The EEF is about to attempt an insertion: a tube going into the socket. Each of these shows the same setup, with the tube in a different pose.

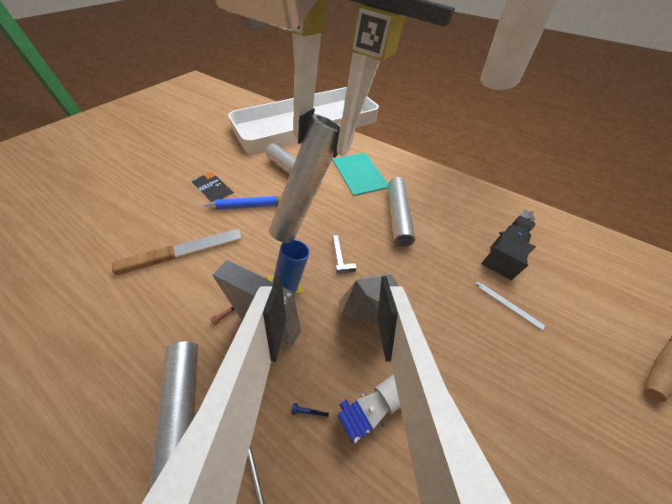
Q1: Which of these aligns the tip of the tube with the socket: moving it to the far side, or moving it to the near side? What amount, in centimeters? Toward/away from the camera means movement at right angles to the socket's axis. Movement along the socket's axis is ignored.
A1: near side, 0.6 cm
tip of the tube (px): (282, 233)
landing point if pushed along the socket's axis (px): (280, 240)
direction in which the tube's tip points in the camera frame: [-0.43, 0.70, 0.57]

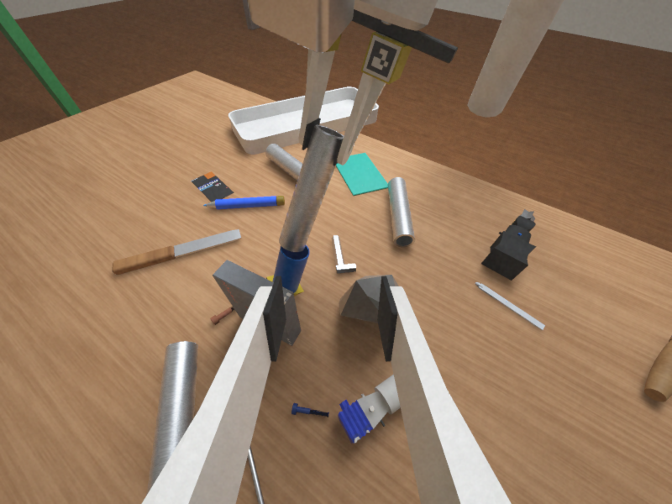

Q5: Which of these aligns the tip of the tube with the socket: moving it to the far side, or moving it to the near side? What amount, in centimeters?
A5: near side, 0.4 cm
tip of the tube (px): (291, 243)
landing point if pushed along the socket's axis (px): (291, 245)
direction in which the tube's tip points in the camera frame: [-0.36, 0.77, 0.52]

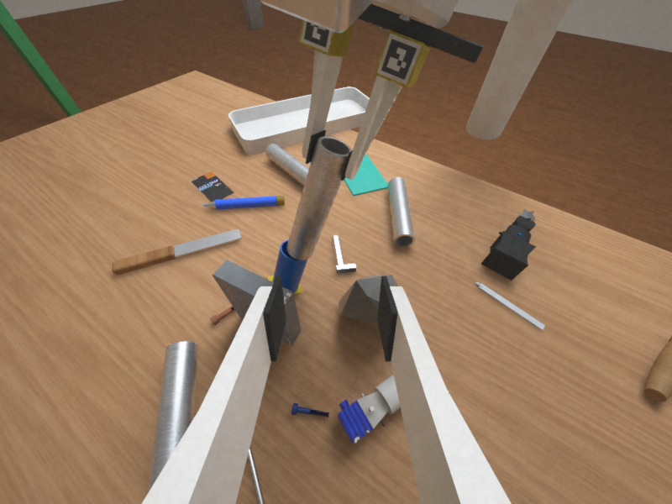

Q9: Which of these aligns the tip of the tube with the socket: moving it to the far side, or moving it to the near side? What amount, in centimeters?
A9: far side, 0.1 cm
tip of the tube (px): (300, 249)
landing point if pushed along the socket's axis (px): (299, 251)
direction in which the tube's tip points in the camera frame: [-0.32, 0.64, 0.70]

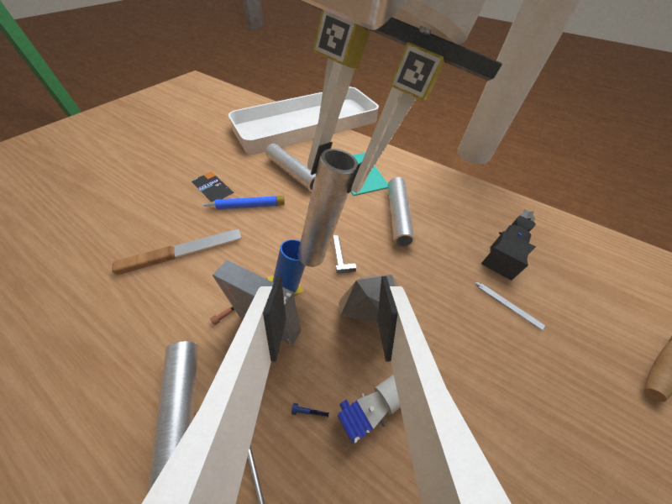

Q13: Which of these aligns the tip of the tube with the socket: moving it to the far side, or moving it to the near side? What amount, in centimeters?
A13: far side, 0.4 cm
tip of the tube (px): (310, 255)
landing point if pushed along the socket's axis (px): (310, 257)
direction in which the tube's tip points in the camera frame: [-0.25, 0.58, 0.77]

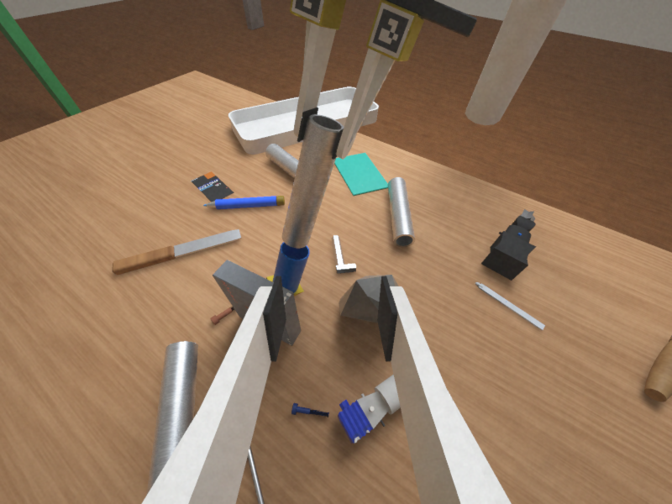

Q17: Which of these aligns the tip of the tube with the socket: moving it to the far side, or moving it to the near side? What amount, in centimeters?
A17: near side, 0.2 cm
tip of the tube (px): (295, 238)
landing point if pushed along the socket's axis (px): (293, 247)
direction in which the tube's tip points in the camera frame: [-0.30, 0.69, 0.66]

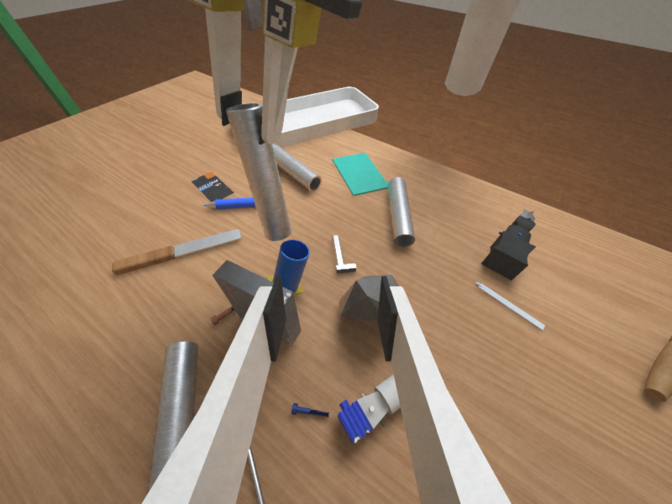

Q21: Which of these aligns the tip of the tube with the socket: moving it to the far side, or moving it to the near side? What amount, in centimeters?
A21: near side, 0.7 cm
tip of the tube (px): (278, 232)
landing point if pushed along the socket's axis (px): (277, 239)
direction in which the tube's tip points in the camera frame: [0.08, 0.77, 0.63]

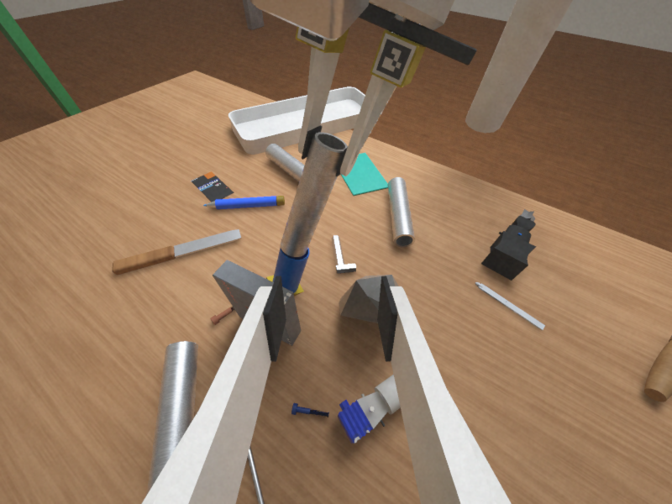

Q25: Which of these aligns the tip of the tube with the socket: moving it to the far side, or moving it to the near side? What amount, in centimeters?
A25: 0.0 cm
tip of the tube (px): (293, 246)
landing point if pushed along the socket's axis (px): (293, 249)
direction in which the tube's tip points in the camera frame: [-0.35, 0.66, 0.67]
